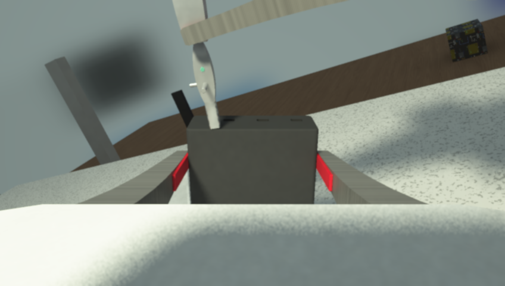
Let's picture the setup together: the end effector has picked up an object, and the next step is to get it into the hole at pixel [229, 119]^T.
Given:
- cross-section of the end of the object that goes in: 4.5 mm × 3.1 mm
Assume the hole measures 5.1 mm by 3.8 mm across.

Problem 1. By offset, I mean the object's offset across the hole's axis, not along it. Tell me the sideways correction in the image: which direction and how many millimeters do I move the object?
Right, 5.9 mm

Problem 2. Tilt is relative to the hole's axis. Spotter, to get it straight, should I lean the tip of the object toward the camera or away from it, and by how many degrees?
Toward the camera, 5.9°

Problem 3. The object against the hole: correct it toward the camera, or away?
away

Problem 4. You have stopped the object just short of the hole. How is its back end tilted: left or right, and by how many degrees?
Left, 8.6°

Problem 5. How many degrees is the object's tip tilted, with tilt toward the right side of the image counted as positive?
8.6°

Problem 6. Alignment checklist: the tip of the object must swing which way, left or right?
left
